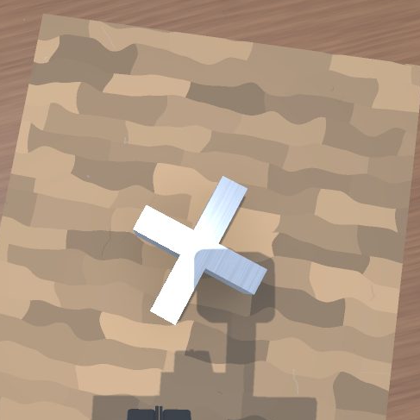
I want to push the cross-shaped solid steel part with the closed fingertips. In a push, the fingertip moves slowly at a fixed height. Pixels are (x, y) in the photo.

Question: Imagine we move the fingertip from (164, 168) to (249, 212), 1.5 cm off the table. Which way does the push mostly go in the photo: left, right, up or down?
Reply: right

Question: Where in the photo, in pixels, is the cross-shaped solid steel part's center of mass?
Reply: (197, 251)

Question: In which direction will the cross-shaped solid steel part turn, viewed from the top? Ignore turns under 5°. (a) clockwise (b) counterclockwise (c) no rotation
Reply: a
